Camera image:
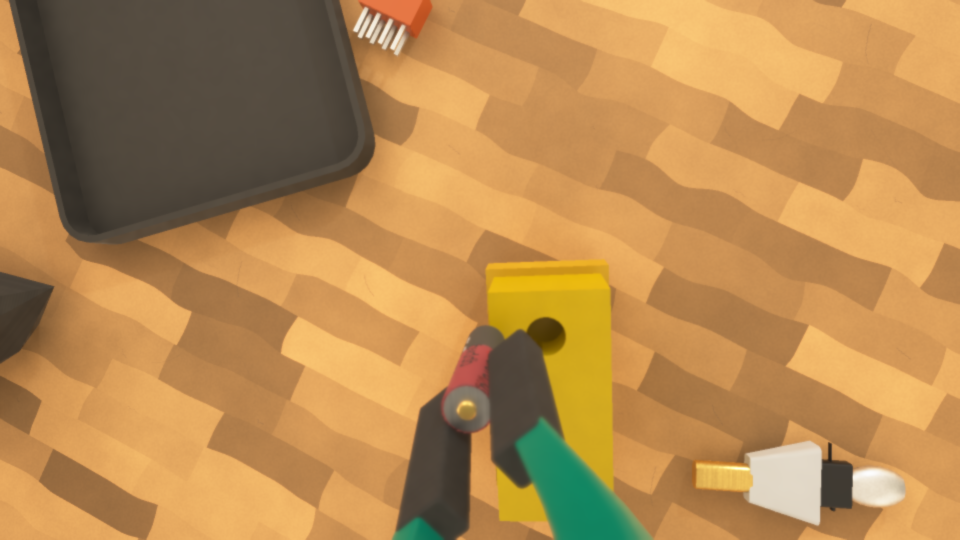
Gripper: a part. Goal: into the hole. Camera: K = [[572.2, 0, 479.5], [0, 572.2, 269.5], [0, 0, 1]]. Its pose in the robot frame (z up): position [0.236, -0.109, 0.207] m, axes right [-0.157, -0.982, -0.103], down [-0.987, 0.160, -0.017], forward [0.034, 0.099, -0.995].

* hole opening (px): (545, 336)
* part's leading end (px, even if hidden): (486, 343)
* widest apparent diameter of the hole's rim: 40 px
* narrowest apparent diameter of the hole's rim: 38 px
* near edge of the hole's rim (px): (548, 317)
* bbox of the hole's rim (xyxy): [525, 317, 565, 355]
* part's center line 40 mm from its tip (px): (469, 401)
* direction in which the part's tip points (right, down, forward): [0.10, -0.17, 0.98]
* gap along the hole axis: 3.4 mm
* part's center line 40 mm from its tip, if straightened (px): (469, 401)
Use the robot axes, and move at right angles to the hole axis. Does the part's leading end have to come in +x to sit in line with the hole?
no
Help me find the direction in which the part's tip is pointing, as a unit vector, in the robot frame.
[0.18, -0.02, -0.98]
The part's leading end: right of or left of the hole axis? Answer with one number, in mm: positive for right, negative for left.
-15.8
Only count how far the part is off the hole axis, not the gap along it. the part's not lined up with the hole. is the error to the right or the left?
to the left
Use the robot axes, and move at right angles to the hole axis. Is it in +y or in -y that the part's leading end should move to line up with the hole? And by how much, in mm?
-y, 16.0 mm
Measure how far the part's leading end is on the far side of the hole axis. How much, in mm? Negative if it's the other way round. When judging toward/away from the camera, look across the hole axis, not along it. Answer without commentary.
+3.0
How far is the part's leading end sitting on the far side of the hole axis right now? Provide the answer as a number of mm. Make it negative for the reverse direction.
+3.0
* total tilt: 0°
